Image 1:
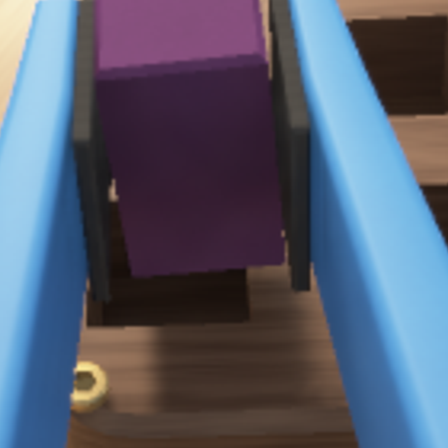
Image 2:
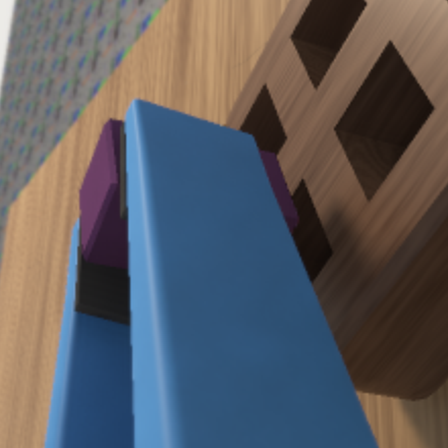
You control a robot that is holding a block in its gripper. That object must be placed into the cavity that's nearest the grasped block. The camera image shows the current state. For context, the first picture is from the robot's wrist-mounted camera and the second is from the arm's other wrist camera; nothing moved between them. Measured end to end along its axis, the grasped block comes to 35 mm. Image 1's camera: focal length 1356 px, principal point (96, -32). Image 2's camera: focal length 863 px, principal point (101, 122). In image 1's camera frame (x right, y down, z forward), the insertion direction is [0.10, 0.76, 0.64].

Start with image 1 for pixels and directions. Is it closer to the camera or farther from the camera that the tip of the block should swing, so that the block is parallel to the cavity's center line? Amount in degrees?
1.3° farther
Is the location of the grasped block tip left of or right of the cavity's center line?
Right
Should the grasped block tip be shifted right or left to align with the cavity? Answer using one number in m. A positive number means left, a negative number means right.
0.0054
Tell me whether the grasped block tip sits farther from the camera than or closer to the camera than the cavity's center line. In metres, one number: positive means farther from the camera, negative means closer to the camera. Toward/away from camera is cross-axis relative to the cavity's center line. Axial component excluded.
0.0003
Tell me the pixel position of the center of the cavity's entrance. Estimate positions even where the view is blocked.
(167, 258)
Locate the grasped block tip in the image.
(205, 216)
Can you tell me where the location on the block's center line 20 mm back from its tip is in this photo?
(189, 105)
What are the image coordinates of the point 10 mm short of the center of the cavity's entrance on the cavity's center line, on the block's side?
(161, 208)
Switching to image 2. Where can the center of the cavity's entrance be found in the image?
(292, 251)
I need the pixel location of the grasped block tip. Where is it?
(270, 222)
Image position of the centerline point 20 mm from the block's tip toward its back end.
(171, 203)
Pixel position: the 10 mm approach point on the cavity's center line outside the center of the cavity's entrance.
(246, 241)
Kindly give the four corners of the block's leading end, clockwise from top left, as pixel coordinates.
(278, 160), (299, 220), (262, 285), (244, 224)
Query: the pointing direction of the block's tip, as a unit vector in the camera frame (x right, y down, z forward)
[0.95, 0.20, 0.22]
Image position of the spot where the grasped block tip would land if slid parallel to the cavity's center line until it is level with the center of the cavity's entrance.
(304, 229)
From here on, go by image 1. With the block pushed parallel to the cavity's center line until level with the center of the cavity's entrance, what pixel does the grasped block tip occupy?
(208, 252)
